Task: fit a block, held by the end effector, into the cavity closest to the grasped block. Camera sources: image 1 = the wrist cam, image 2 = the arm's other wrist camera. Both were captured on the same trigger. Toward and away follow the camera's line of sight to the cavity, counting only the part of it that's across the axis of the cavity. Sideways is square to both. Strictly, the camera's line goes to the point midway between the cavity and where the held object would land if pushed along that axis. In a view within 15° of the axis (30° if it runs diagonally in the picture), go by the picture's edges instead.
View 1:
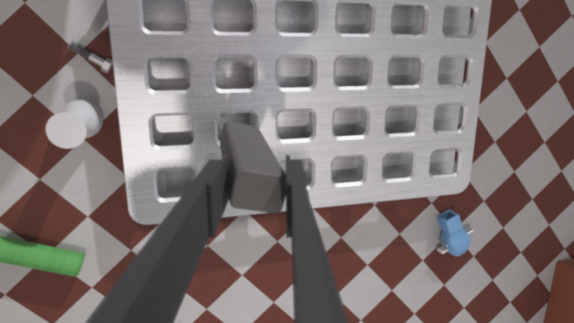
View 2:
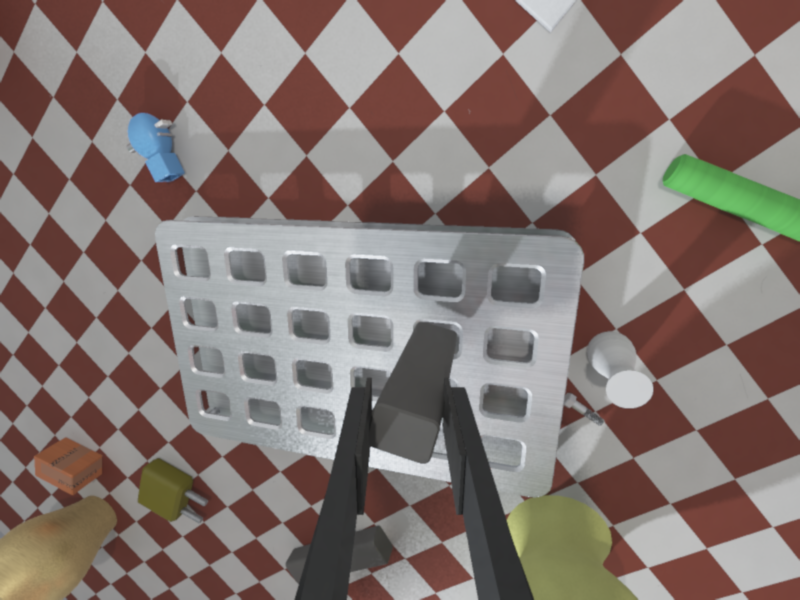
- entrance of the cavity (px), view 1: [237, 128]
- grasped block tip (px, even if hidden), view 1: [239, 137]
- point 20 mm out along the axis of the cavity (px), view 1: [243, 135]
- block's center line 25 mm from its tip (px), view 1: [244, 151]
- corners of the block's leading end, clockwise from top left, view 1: [225, 121], [258, 127], [253, 152], [220, 146]
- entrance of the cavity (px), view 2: [437, 339]
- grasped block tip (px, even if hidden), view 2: [434, 340]
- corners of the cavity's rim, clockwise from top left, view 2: [416, 321], [459, 325], [458, 357], [415, 352]
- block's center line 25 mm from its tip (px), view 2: [426, 362]
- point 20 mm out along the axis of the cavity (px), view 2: [428, 358]
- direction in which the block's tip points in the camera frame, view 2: [0.20, -0.25, 0.95]
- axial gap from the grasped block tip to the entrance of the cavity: 8.3 mm
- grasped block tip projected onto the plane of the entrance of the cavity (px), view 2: [437, 333]
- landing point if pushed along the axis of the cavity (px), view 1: [237, 134]

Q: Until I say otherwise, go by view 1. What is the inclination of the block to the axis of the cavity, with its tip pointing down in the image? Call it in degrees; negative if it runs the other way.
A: -3

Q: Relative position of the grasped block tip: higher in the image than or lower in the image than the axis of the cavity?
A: lower

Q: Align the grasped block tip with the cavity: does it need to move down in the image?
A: no

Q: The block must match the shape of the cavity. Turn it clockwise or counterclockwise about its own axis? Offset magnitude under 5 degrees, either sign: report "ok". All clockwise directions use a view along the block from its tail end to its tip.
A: counterclockwise

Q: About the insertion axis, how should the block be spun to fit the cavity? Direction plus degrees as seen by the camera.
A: CCW 13°

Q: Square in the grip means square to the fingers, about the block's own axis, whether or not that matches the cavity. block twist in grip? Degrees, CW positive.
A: +13°
